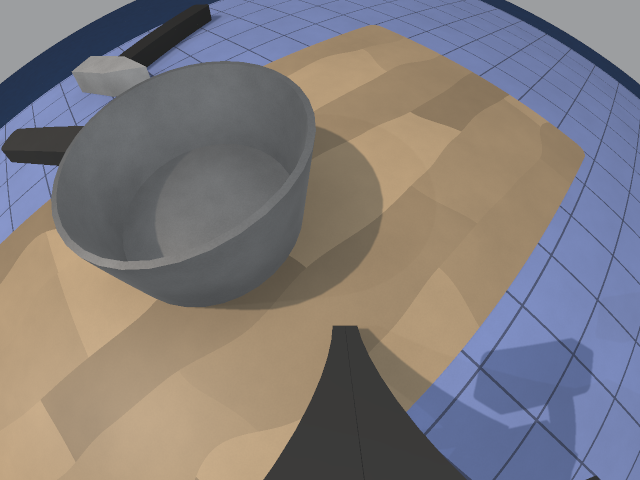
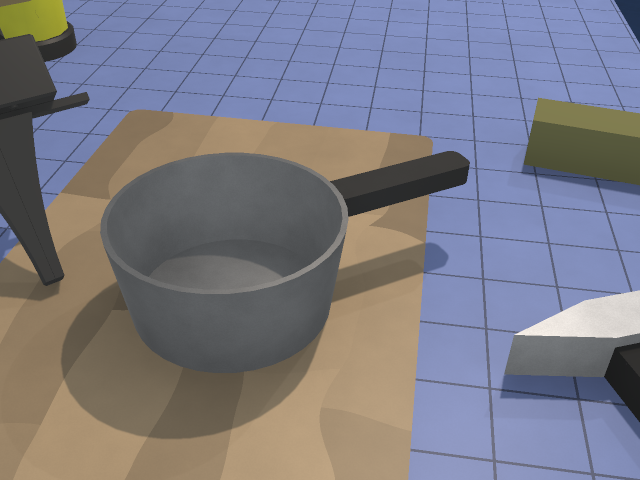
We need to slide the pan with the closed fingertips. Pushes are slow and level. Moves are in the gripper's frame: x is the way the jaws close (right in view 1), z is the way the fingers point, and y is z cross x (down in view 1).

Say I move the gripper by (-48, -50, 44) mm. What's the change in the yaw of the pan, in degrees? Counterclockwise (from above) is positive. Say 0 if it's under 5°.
12

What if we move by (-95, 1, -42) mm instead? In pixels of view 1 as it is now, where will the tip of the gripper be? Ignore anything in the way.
(122, 369)
